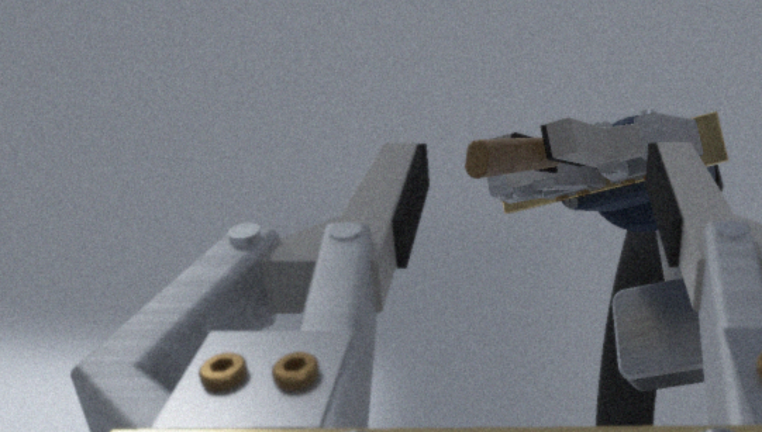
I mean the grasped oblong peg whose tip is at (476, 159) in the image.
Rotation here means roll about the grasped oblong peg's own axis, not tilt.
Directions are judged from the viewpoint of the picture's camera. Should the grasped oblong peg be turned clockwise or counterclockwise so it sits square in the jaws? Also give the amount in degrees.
counterclockwise, 23.1°
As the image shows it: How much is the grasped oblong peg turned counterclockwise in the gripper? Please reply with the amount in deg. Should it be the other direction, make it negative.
-23.1
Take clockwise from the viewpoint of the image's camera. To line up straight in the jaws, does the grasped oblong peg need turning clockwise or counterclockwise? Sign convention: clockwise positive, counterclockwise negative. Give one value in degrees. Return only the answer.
-23.1
